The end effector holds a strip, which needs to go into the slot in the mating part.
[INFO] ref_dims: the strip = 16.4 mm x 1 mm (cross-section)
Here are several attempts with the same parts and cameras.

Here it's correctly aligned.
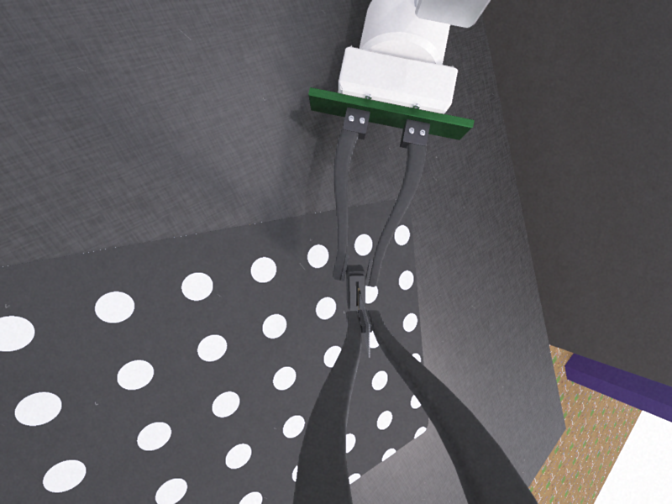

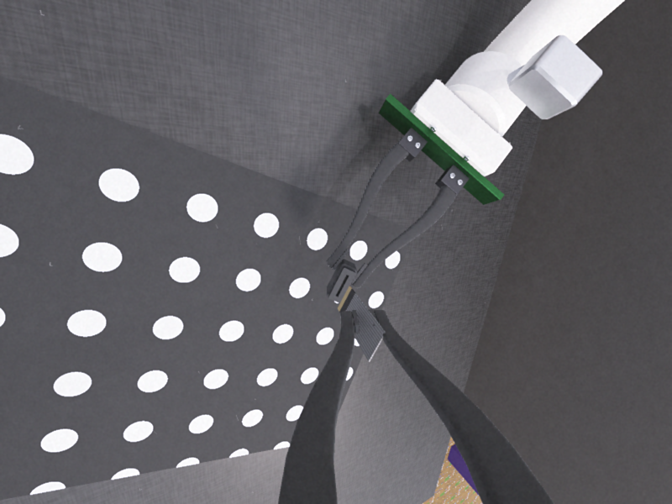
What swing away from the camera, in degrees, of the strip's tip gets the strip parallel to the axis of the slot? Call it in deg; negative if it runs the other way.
+10
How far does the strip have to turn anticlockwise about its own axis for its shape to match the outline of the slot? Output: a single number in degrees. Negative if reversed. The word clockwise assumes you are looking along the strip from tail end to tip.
0
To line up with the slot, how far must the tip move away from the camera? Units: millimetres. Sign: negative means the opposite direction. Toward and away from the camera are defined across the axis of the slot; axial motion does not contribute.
0
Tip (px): (344, 297)
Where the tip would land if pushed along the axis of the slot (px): (342, 285)
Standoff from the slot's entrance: 23 mm

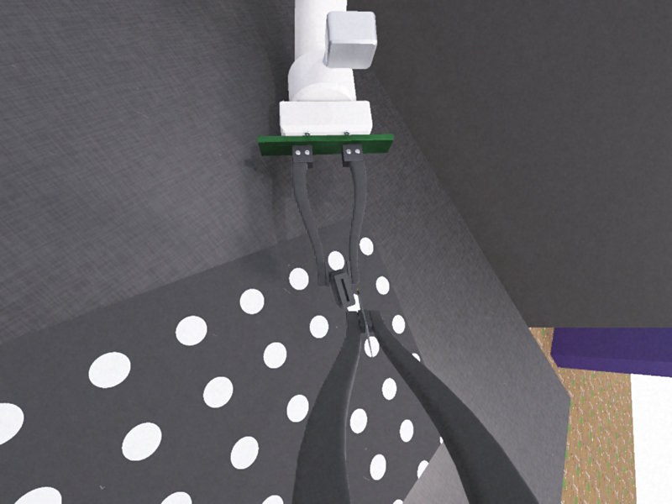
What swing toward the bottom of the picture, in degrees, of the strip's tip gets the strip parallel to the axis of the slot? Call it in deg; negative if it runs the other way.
+13
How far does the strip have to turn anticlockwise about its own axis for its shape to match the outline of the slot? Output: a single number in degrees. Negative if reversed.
+5
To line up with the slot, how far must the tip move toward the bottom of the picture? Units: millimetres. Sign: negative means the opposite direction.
-3
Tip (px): (359, 300)
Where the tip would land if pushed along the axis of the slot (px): (348, 294)
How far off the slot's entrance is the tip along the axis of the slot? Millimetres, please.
Unclear from nearly end-on: roughly 24 to 46 mm. A side view would help.
